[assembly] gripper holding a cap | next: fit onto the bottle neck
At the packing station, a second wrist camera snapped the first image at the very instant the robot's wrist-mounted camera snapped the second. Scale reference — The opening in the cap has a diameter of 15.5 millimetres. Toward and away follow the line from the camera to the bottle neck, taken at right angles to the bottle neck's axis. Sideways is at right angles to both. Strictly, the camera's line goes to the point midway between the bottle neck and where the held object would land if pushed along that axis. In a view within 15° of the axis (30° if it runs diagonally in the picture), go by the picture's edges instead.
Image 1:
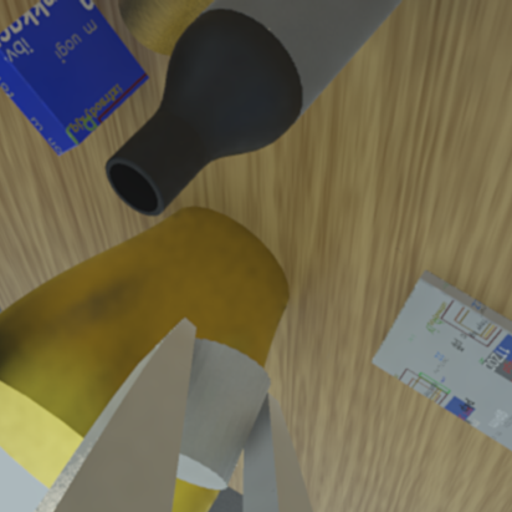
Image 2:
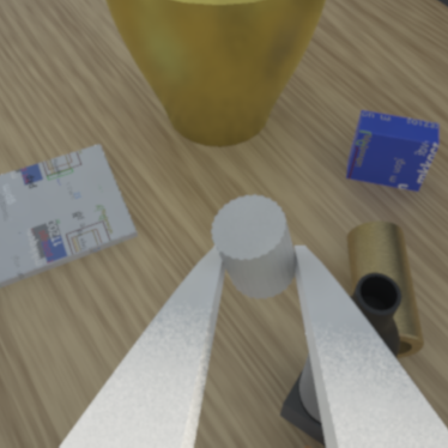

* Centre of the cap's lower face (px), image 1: (225, 365)
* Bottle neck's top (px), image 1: (133, 188)
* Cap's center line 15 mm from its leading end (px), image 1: (194, 431)
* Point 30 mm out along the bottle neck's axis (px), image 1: (31, 294)
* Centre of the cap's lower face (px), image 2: (263, 267)
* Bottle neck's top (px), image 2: (378, 292)
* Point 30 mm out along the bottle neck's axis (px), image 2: (402, 241)
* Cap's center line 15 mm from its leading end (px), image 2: (253, 240)
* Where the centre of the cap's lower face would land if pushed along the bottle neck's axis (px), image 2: (261, 287)
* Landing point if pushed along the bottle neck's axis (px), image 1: (260, 319)
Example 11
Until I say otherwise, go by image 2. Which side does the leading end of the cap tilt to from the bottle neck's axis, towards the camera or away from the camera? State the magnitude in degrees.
4 degrees away
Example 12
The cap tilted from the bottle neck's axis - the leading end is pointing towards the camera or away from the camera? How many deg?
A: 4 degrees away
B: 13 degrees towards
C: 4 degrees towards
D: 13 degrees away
A
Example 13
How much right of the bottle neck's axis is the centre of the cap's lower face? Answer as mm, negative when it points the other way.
-34.8
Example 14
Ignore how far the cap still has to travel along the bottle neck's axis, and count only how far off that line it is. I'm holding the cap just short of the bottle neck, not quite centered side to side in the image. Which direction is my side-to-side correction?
Rightward.
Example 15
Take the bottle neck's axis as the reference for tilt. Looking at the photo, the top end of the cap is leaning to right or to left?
left
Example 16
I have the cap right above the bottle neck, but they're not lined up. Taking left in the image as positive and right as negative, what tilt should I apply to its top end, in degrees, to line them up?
-12°
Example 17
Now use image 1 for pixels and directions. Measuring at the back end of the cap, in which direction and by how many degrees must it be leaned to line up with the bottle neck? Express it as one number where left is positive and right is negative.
+13°
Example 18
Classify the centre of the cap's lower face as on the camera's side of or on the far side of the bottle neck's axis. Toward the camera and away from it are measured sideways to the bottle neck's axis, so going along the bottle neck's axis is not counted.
Far side
